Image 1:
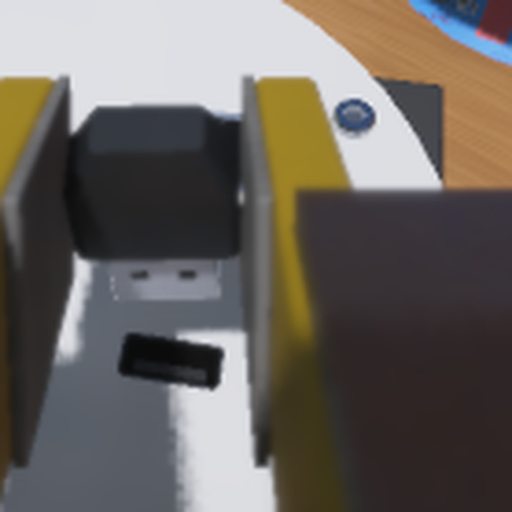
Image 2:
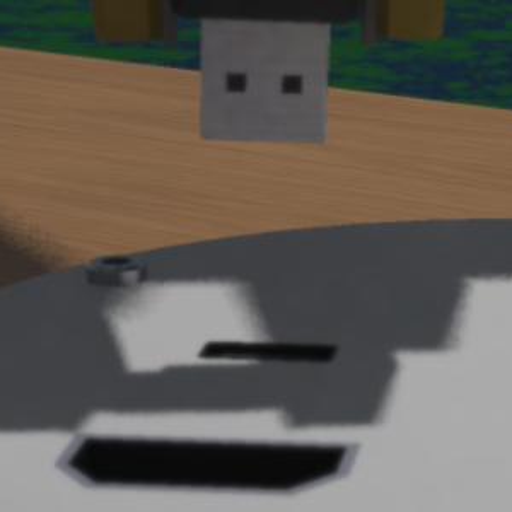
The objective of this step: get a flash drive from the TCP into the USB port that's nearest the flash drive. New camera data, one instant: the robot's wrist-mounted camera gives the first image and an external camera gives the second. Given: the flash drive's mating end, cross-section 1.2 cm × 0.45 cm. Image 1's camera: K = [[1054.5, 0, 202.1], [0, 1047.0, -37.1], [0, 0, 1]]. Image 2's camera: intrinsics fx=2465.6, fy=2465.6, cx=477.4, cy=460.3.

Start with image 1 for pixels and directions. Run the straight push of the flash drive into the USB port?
No. Swing the flash drive's top 2.4° right and 2.6° to the near side, pivoting on its tip. Roll it 9.3° clockwise, as seen from its top. Then push it straight in.
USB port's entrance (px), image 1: [171, 360]
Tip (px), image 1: [167, 283]
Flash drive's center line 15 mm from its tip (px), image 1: [158, 211]
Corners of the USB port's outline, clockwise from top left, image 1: [127, 334], [222, 349], [216, 388], [119, 372]
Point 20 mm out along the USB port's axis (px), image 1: [167, 289]
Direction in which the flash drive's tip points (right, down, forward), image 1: [0.05, 0.72, 0.69]
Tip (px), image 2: [262, 136]
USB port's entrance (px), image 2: [268, 351]
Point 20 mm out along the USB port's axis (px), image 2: [264, 153]
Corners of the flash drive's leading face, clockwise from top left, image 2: [200, 128], [325, 132], [325, 144], [199, 140]
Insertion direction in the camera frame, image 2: [-0.01, 0.94, 0.33]
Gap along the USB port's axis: 22 mm
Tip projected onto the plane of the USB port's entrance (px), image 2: [267, 351]
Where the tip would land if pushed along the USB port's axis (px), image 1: [172, 361]
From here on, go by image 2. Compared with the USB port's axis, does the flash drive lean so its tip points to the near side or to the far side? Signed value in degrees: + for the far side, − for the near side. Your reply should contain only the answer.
2.5
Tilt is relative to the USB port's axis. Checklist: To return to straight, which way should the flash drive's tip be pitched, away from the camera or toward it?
The tip should be pitched 2.5° toward the camera.
